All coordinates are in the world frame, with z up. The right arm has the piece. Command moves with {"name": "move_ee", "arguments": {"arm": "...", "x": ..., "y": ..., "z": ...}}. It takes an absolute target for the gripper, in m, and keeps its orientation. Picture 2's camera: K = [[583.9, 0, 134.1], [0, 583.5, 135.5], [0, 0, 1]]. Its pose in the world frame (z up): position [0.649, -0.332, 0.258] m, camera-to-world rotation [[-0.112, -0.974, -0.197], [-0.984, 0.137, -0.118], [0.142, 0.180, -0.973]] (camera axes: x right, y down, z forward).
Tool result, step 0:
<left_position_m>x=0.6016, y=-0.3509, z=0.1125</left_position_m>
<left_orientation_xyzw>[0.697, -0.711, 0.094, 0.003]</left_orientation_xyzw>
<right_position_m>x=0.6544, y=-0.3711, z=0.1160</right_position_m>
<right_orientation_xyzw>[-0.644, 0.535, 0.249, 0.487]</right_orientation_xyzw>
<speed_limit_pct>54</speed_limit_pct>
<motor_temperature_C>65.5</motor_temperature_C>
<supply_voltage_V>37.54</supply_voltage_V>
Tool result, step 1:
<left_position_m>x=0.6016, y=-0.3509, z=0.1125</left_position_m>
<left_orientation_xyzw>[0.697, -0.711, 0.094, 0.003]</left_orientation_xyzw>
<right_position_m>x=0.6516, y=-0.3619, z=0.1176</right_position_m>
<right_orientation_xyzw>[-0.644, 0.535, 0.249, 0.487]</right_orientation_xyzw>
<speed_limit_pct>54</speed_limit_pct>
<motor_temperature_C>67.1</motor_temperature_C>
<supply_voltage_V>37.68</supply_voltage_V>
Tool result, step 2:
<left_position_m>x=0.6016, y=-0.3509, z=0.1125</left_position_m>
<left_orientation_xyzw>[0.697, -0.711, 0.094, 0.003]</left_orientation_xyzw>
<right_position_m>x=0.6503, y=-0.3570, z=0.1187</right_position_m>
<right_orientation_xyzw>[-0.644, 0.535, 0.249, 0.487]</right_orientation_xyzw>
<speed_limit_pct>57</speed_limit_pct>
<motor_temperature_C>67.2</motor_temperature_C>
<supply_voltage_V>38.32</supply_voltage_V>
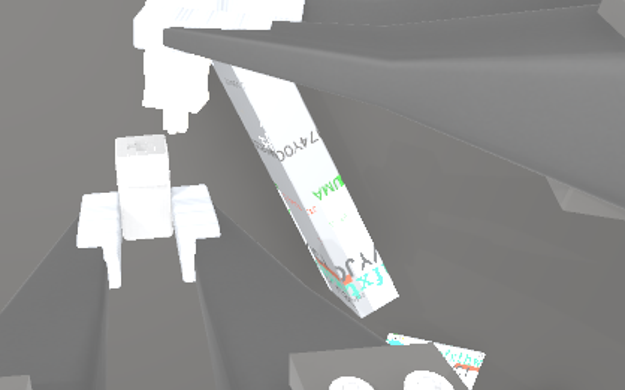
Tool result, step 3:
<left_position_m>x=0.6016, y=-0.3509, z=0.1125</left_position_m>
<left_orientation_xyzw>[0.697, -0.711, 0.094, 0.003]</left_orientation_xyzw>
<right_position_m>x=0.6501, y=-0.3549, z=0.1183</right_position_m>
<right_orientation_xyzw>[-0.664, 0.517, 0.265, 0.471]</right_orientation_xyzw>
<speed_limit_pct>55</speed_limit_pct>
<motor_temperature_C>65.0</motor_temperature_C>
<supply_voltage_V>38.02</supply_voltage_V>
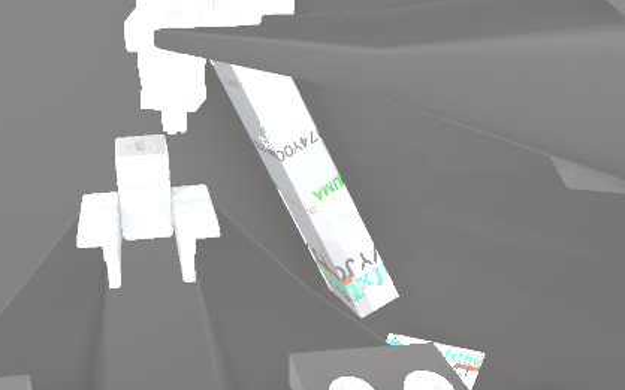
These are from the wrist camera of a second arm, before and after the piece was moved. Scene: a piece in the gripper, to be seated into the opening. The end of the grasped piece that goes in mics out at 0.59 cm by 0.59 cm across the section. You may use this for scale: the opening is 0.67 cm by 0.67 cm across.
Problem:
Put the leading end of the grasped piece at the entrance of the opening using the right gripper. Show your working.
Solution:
Now at x=0.6501, y=-0.3549, z=0.1183
Move by x=-0.0025, y=0.0092, z=0.0004
x: 0.6501 - 0.0025 = 0.6476
y: -0.3549 + 0.0092 = -0.3457
z: 0.1183 + 0.0004 = 0.1187
Answer: {"name": "move_ee", "arguments": {"arm": "right", "x": 0.6476, "y": -0.3457, "z": 0.1187}}
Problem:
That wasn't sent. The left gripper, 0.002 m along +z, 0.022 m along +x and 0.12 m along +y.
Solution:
{"name": "move_ee", "arguments": {"arm": "left", "x": 0.6236, "y": -0.2309, "z": 0.1145}}
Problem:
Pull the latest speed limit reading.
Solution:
55%
